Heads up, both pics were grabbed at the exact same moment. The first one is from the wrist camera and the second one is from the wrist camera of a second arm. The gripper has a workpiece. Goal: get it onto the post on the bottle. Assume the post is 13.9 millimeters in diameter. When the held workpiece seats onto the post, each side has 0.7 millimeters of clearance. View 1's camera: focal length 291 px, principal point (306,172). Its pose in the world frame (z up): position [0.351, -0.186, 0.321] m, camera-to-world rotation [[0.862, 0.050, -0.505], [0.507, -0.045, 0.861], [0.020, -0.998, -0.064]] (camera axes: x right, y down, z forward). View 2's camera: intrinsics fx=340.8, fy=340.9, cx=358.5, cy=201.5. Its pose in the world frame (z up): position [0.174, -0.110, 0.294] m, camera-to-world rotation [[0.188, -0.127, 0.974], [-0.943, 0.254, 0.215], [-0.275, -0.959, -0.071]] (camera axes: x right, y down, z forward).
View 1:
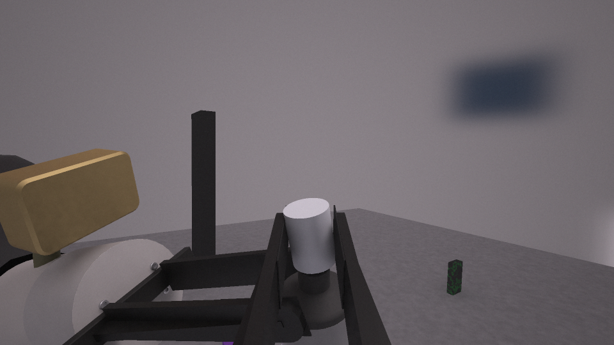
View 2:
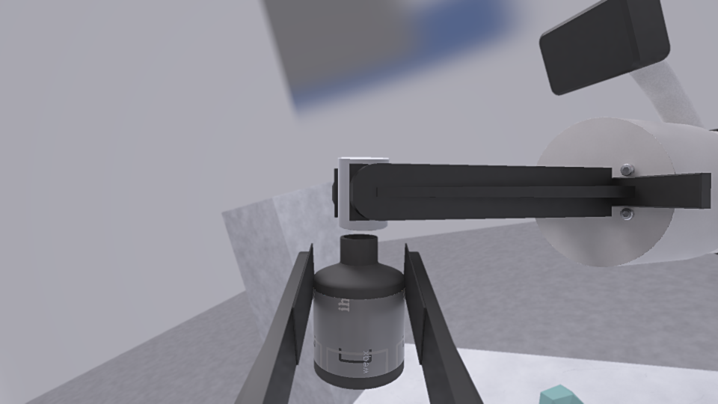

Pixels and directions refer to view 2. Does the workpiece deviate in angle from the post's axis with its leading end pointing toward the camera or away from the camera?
away
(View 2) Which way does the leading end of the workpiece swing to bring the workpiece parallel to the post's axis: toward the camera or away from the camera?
toward
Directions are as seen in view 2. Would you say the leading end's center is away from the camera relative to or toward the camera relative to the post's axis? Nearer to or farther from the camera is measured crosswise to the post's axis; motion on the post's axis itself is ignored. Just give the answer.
away
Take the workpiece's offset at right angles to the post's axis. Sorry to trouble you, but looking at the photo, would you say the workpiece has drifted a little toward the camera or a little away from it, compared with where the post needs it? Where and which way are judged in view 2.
away
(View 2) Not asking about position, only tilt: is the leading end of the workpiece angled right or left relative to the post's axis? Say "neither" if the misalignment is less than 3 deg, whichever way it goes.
neither
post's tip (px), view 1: (313,265)
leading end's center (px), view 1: (314,260)
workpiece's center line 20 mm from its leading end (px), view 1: (307,217)
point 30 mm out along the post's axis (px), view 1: (310,201)
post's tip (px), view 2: (358,236)
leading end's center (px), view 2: (362,225)
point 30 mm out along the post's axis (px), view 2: (358,152)
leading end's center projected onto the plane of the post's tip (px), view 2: (362,235)
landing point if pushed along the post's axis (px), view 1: (315,268)
